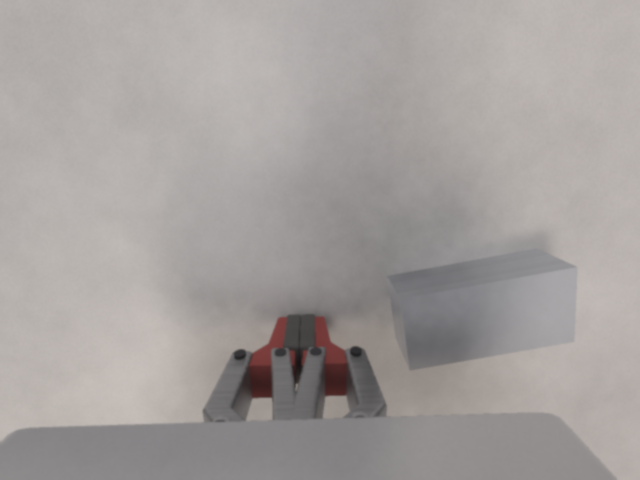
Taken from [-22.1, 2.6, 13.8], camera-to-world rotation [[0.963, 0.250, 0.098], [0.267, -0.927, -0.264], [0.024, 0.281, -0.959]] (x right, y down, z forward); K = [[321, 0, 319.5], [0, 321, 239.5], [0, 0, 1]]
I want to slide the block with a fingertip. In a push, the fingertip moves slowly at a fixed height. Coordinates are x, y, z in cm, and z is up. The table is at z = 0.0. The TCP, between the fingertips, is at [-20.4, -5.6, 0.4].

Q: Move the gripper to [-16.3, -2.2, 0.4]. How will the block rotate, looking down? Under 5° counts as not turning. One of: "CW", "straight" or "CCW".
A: CW

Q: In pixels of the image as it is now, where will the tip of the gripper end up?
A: [408, 288]

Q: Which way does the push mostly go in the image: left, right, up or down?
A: right

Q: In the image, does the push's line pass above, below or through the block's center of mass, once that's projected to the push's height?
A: Above it

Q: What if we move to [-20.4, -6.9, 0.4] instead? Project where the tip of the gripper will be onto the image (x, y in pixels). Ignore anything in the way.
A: [294, 352]

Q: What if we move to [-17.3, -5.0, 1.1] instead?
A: [370, 342]

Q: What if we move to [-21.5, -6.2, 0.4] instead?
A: [276, 336]
